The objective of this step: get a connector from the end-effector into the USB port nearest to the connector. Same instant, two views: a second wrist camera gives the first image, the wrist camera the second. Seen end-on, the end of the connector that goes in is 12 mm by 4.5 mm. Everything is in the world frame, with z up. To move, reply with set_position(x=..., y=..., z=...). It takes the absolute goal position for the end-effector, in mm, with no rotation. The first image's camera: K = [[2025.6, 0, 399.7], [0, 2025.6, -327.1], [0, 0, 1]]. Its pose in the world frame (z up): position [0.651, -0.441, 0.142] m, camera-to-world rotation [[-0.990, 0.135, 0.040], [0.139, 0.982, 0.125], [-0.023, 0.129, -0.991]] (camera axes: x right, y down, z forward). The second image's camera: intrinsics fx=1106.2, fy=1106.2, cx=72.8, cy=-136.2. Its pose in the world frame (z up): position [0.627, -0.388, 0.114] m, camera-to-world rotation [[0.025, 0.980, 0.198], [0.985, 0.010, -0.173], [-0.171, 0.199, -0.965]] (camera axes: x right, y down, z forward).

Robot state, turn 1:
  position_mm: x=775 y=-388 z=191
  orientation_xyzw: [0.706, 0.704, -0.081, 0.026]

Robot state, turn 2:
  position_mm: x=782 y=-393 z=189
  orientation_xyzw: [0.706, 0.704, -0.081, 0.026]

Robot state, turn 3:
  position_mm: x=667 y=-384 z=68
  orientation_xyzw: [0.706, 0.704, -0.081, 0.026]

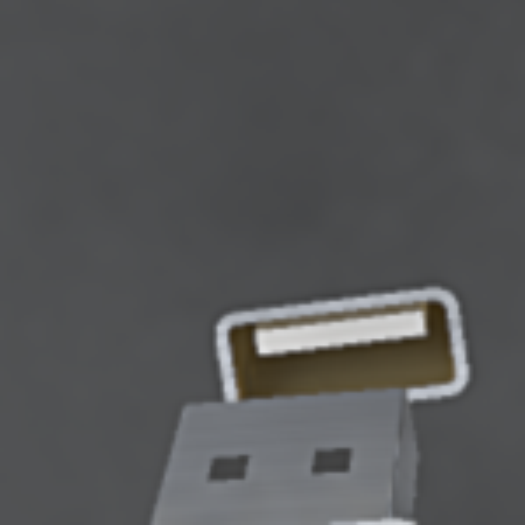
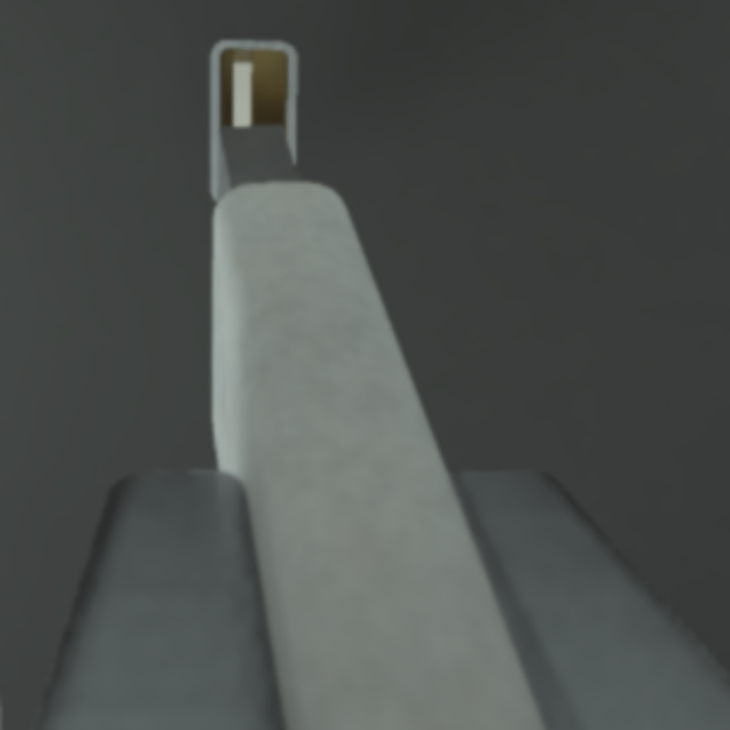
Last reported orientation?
[0.706, 0.704, -0.081, 0.026]

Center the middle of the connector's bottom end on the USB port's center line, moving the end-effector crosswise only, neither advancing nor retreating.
set_position(x=665, y=-384, z=68)

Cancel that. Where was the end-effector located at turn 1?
x=775 y=-388 z=191
